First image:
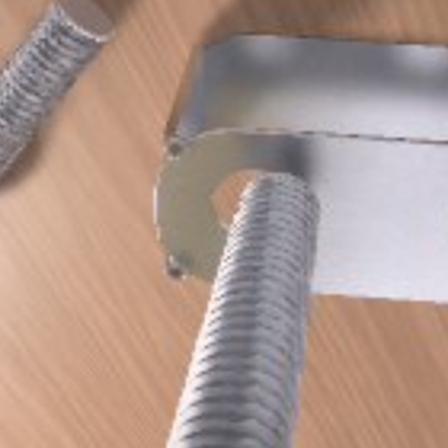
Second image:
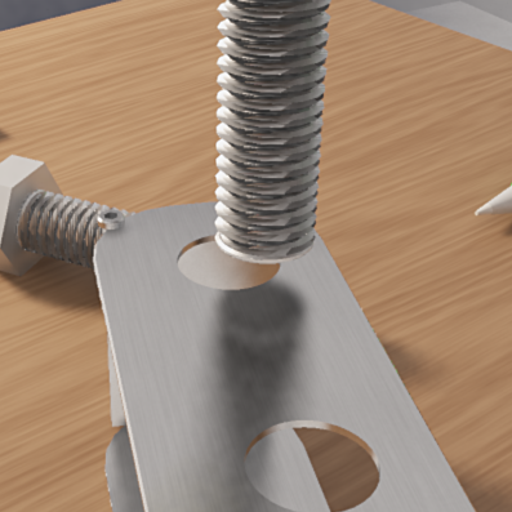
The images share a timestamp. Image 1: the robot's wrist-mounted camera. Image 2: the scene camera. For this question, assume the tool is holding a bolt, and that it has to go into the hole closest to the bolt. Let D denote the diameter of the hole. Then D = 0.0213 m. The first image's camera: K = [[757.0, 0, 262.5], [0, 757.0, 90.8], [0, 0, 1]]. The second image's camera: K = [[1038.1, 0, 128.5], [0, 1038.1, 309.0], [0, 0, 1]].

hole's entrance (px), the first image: (254, 205)
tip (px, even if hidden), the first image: (280, 206)
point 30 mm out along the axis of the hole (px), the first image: (246, 286)
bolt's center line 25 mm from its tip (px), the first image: (266, 273)
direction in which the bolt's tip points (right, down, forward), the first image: [0.14, -0.43, 0.89]
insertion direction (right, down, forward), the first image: [0.05, -0.45, 0.89]
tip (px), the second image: (264, 242)
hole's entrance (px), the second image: (228, 260)
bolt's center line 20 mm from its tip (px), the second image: (268, 146)
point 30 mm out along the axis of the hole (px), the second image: (233, 126)
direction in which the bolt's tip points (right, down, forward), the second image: [0.03, 0.87, 0.50]
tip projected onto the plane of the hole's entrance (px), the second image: (263, 274)
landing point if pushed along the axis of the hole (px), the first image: (281, 188)

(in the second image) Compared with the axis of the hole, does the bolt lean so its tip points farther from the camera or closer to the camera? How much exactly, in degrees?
5.1° closer

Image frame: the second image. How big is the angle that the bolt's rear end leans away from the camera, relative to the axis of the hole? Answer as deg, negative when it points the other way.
5.1

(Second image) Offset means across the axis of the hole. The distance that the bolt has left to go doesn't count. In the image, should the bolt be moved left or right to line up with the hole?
Left

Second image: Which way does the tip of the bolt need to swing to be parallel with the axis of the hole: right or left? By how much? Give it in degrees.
0.6° left

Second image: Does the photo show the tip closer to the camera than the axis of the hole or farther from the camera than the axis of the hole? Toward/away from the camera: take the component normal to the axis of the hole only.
closer

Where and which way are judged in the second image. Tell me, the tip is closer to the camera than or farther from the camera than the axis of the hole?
closer

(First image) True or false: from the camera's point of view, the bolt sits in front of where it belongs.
True
